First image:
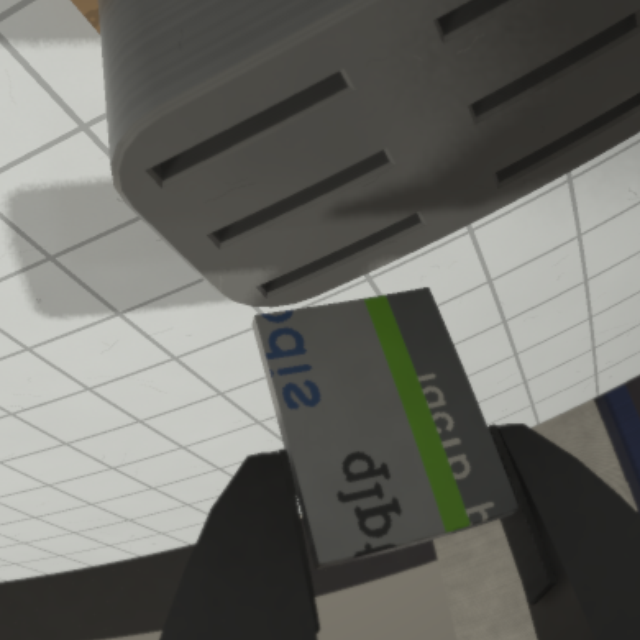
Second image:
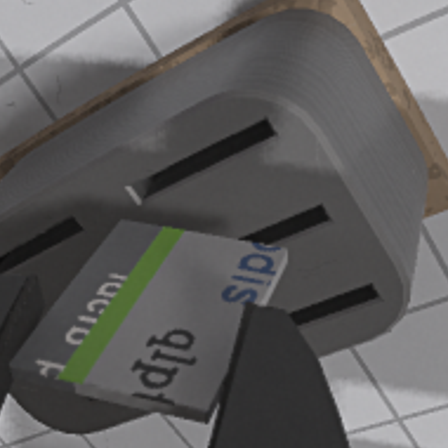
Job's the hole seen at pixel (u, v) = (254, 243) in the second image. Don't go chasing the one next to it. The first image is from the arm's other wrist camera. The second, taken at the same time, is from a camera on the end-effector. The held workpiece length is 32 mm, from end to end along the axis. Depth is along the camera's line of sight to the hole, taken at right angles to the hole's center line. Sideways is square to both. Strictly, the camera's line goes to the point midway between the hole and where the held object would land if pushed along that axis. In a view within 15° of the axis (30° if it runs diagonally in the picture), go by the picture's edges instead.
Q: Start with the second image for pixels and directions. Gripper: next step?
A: Swing the held workpiece's rear end 4 deg to the right, pivoting on its leading end. Turn it 34 deg anticlockwise, as seen from its rear end. Shift the held workpiece 7 mm to the right and 5 mm further from the camera. Then guide it straight in.
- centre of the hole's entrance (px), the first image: (301, 201)
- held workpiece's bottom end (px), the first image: (343, 305)
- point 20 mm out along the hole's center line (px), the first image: (339, 333)
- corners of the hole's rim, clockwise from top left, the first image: (211, 235), (384, 152), (391, 164), (221, 246)
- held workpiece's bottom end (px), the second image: (202, 239)
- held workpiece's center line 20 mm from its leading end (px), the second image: (145, 328)
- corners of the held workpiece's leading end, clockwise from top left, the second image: (121, 218), (288, 248), (287, 261), (123, 231)
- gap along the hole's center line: 11 mm
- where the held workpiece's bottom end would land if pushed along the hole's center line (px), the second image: (225, 196)
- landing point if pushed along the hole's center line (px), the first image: (322, 236)

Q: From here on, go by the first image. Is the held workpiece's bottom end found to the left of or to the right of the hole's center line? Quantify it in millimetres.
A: right, 1 mm

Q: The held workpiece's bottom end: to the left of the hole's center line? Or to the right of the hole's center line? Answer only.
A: right

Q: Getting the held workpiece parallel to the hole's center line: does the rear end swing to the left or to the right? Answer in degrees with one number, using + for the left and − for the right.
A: 3

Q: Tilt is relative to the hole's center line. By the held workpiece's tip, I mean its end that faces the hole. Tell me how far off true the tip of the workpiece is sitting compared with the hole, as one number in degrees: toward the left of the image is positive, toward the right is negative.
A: 3°
